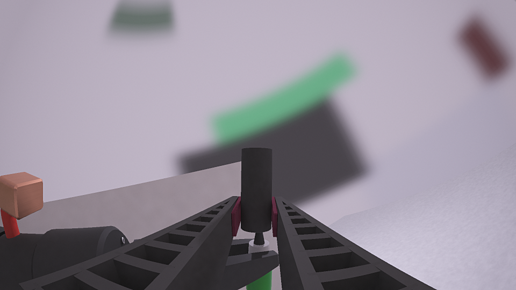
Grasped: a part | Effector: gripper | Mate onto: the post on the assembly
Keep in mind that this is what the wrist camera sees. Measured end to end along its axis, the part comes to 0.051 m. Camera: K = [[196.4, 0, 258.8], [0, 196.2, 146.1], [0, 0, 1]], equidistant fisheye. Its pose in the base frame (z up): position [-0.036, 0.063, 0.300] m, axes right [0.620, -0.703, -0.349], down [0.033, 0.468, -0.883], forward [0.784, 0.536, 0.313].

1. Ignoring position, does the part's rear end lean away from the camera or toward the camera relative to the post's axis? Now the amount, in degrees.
away, 5°
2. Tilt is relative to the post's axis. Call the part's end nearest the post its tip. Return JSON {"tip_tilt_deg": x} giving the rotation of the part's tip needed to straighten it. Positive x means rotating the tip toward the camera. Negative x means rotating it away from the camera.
{"tip_tilt_deg": -5}
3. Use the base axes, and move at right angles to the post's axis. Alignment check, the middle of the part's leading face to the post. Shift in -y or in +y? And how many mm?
+y, 0.6 mm
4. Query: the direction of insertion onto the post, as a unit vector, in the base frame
[0.00, 0.45, -0.89]
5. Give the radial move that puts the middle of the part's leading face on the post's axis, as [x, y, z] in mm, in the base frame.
[4.1, 0.6, 0.3]
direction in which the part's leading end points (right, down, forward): [-0.01, 0.99, -0.13]
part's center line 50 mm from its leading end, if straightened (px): [256, 150]
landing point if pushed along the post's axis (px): [256, 233]
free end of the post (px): [259, 231]
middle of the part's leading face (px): [256, 228]
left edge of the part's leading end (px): [240, 228]
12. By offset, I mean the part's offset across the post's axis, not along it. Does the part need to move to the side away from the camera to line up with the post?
Yes
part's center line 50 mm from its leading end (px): [256, 150]
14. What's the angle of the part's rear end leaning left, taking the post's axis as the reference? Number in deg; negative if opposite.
0
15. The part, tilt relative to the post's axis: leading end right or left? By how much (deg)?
0°
